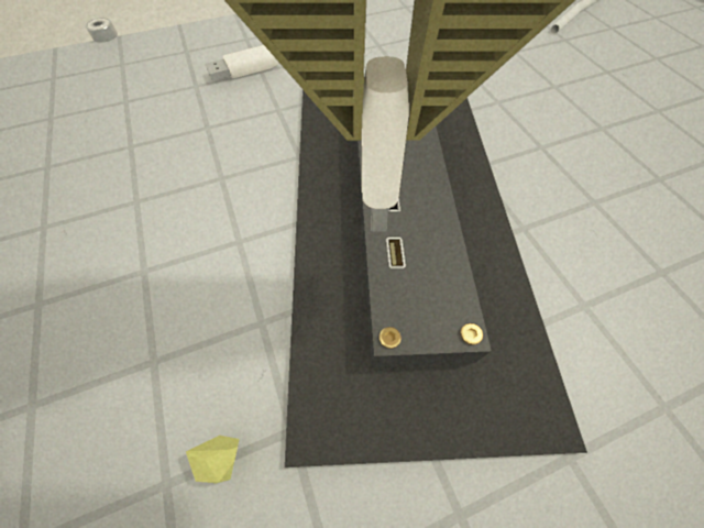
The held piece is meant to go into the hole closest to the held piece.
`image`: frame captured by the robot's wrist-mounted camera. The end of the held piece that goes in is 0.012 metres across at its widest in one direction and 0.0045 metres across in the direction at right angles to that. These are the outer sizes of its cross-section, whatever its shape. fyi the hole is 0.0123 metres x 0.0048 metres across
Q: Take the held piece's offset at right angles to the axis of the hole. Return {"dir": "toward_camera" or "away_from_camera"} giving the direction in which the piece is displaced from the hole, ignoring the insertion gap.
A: {"dir": "toward_camera"}
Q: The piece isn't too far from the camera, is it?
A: No, it isn't.
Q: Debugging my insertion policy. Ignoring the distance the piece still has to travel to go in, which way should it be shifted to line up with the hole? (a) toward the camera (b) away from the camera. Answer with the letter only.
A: b
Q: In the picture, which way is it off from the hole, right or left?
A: left
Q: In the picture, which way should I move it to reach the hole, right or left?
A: right
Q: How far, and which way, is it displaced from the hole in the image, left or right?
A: 8 mm left
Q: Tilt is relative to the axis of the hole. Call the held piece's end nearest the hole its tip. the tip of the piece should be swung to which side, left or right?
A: left
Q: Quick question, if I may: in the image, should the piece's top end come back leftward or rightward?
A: It should come back 2° rightward.
